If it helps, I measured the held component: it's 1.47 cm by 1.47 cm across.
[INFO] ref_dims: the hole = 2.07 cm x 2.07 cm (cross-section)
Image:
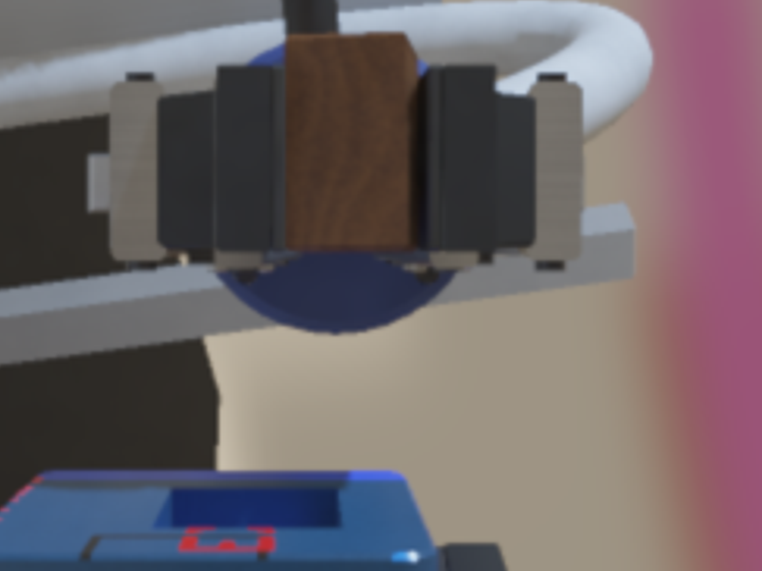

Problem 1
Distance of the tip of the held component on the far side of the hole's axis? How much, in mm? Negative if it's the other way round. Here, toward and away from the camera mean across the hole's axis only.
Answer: 9.7
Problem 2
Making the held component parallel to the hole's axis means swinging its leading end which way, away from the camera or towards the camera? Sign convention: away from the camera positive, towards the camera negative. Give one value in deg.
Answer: 2
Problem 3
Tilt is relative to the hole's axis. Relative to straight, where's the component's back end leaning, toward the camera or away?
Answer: It's leaning away from the camera.
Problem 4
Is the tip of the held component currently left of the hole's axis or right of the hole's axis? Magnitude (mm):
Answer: Right, 12.3 mm
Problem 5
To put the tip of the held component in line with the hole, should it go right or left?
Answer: Left
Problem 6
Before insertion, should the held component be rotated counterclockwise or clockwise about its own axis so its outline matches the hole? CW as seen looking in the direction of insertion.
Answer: Counterclockwise
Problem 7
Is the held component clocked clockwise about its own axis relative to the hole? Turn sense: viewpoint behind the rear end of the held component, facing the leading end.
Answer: Yes
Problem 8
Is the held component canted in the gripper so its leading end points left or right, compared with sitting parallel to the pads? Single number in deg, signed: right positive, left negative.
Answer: 0
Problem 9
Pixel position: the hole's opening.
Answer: (251, 506)
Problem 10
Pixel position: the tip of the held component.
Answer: (353, 251)
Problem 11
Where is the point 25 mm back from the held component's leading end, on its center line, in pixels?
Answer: (353, 50)
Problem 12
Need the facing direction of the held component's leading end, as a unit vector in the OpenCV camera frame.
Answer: [0.00, 1.00, -0.01]
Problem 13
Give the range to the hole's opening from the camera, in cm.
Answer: 13.9 cm
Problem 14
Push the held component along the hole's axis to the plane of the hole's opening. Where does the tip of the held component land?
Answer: (353, 488)
